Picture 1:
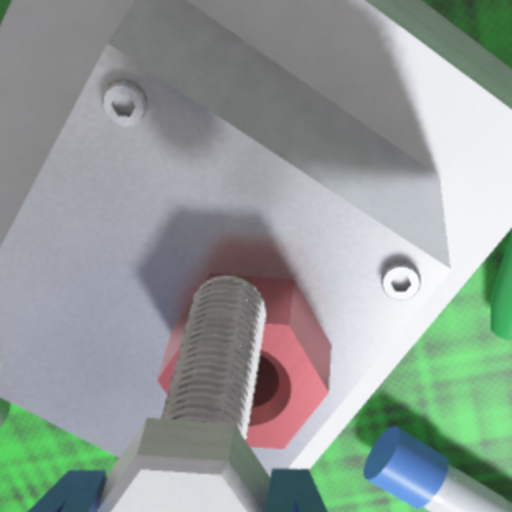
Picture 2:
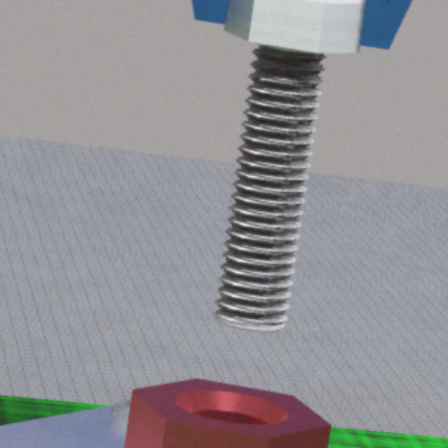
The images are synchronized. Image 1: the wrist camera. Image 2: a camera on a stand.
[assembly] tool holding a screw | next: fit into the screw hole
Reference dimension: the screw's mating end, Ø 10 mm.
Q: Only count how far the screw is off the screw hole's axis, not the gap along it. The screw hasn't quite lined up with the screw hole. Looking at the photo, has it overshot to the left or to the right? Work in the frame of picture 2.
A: It has overshot to the right.
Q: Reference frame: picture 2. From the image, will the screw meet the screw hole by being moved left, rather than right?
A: Yes
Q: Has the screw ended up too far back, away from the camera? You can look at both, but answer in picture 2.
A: Yes
